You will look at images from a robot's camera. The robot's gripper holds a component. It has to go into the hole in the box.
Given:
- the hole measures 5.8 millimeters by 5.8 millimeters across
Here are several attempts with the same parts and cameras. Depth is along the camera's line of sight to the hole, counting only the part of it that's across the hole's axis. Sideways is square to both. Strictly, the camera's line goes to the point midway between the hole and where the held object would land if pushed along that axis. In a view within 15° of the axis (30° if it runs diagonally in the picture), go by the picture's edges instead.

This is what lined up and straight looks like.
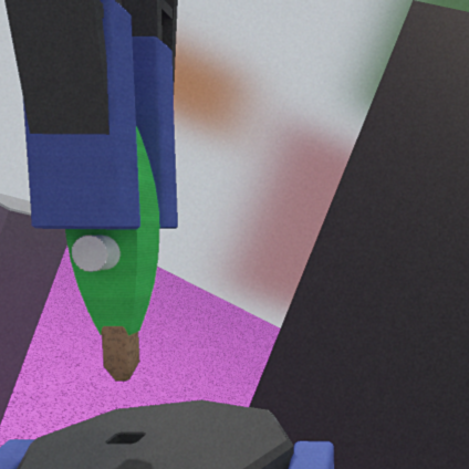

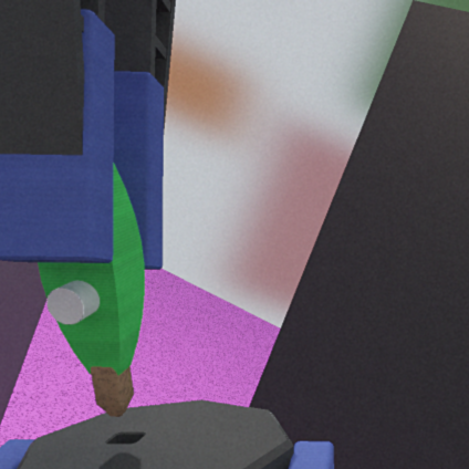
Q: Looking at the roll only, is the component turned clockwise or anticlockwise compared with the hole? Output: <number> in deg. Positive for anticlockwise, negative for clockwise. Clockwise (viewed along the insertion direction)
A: -3
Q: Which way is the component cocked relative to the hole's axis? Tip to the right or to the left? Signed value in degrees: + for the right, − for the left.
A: 5
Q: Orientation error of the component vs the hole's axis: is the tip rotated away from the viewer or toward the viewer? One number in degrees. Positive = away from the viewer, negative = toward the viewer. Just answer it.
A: 10
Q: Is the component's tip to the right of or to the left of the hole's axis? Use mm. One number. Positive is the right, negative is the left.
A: -1.2

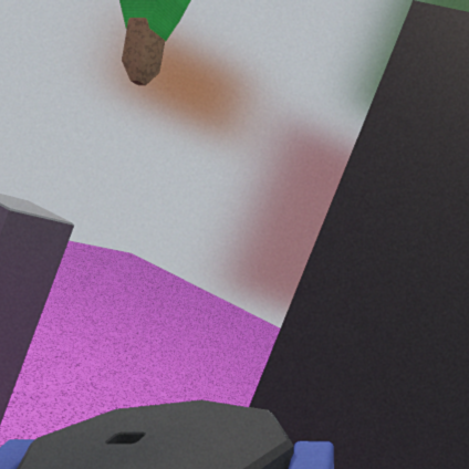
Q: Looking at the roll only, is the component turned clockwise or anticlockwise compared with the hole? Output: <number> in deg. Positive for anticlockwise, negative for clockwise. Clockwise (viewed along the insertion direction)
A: -17
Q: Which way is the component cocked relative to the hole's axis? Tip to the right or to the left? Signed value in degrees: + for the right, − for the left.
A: -11
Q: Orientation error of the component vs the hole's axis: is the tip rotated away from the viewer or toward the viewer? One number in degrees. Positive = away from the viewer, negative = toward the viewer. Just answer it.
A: -4
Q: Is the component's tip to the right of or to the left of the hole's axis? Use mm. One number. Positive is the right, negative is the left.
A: 5.3

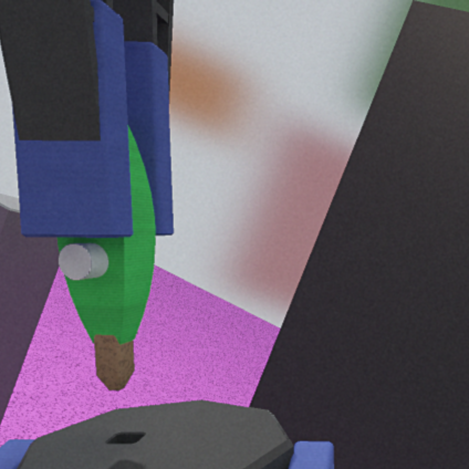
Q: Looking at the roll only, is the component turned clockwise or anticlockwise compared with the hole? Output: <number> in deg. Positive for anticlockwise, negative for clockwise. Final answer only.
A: -8
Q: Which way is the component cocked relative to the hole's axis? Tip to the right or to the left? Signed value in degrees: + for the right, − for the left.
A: 0
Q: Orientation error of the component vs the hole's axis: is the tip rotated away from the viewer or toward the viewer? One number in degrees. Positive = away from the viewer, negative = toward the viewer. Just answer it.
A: 0
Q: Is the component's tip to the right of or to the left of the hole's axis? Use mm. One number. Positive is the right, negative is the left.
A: -1.2

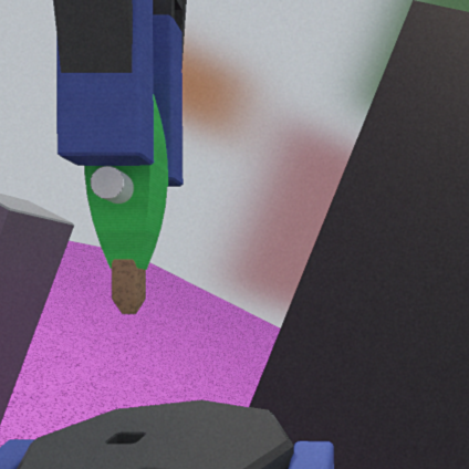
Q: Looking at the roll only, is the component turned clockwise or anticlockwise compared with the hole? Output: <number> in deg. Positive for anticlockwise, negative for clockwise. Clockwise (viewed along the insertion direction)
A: 2
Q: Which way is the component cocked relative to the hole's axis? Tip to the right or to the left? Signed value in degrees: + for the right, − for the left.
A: -2
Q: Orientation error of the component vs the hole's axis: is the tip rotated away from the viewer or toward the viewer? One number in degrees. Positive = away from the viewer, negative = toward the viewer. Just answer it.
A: -8
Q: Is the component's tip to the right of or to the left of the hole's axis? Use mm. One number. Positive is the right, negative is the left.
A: 1.8

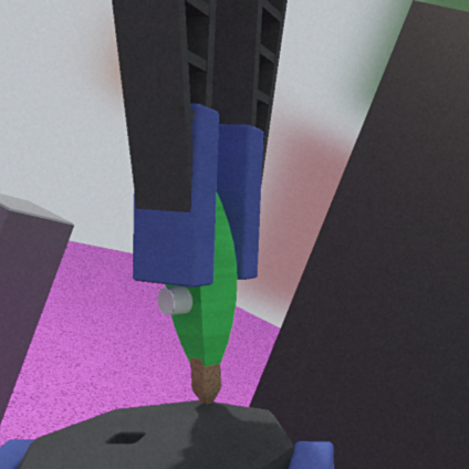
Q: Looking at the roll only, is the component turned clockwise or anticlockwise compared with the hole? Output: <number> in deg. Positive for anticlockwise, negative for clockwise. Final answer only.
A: -35
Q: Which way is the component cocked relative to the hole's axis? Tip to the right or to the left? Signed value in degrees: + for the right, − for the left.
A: 1
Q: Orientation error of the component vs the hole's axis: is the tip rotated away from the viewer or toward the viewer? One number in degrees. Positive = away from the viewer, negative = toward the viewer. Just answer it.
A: -2
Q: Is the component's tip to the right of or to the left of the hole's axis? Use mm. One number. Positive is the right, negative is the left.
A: 16.8

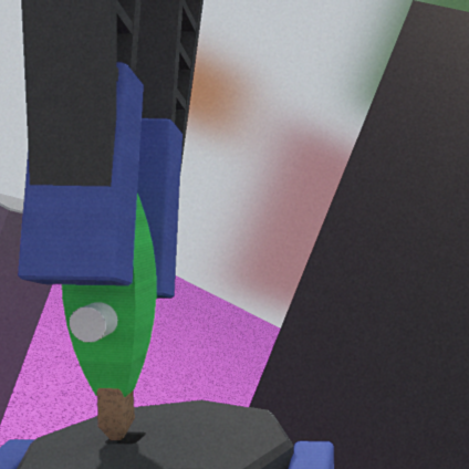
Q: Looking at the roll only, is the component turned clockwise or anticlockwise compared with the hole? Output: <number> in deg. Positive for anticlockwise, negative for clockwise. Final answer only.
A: 2
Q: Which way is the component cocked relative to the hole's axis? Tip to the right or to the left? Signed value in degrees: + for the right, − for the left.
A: -1
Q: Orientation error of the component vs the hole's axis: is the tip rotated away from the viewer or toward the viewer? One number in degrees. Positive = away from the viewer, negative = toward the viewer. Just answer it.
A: 4
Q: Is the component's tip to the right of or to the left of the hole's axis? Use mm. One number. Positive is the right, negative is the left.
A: -1.5

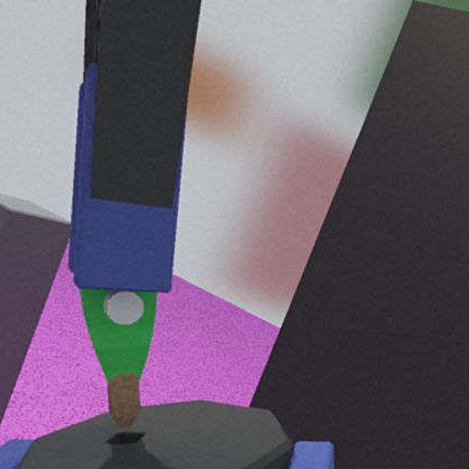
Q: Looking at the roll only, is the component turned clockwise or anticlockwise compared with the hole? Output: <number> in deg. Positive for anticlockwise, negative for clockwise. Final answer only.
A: 32
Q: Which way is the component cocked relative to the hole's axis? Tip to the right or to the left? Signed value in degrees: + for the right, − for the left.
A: 0
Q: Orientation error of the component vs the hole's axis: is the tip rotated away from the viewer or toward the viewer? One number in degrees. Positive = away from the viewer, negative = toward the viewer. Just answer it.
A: 0
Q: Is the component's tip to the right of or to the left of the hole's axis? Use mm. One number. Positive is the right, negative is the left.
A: 0.0
